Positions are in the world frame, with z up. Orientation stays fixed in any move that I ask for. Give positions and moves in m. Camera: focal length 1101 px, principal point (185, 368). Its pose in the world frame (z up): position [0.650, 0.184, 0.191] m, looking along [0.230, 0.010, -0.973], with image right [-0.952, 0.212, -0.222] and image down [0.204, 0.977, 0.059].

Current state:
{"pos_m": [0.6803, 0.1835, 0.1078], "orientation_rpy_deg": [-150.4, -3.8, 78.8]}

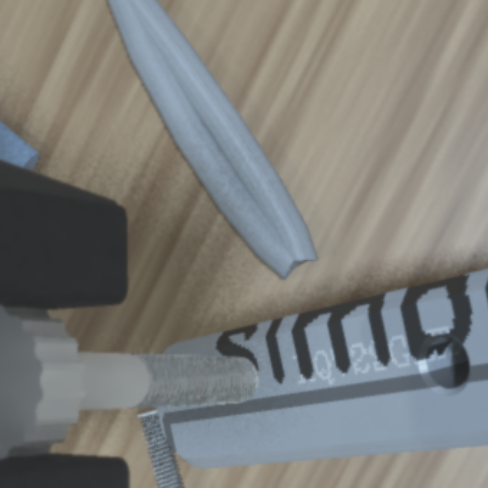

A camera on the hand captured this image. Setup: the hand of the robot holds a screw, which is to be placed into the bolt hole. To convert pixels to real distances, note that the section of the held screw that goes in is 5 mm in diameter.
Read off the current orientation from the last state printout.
[-150.4, -3.8, 78.8]
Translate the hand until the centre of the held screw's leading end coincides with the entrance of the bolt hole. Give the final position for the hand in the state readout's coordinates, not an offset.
[0.6595, 0.1868, 0.0971]
